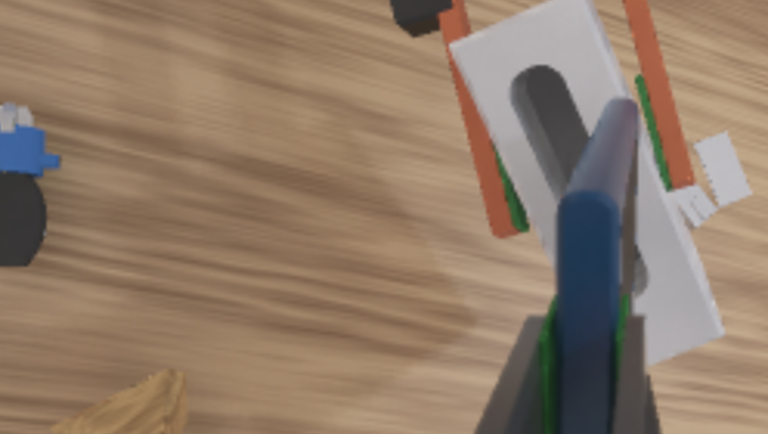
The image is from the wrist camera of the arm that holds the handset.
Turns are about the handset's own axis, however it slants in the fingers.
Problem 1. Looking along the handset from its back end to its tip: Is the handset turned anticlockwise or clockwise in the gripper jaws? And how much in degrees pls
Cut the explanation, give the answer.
Clockwise, 2 degrees
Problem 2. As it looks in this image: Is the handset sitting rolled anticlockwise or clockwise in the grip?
Clockwise
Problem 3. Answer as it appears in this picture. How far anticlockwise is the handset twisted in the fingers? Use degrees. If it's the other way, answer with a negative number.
-2
